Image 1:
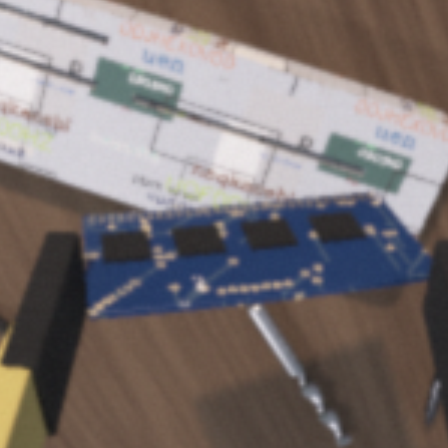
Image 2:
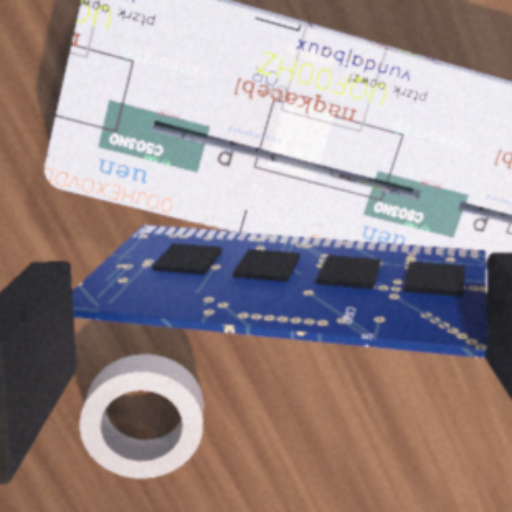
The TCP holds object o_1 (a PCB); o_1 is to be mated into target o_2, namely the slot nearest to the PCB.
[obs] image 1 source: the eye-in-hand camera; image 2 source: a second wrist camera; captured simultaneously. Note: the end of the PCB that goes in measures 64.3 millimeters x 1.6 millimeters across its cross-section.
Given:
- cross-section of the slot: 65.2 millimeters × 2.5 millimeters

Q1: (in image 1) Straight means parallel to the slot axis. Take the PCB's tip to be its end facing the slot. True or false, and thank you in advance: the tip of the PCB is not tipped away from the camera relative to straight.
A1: False
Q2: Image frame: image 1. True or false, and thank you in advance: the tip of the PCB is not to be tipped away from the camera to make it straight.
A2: True
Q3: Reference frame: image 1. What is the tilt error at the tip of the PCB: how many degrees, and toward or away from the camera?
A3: 3° away from the camera
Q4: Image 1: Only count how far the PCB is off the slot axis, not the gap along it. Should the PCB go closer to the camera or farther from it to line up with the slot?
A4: Farther
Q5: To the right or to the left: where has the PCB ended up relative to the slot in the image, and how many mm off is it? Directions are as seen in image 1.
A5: To the left, 0.7 mm
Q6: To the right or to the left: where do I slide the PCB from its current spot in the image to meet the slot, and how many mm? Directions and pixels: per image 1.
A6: To the right, 0.7 mm
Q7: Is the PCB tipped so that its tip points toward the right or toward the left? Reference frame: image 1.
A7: Its tip points toward the left.
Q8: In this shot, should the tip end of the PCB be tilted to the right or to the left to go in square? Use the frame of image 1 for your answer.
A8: It should be tilted to the right.
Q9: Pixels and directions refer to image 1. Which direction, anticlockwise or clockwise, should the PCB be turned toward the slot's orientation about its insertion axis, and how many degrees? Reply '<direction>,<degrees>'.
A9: clockwise,17
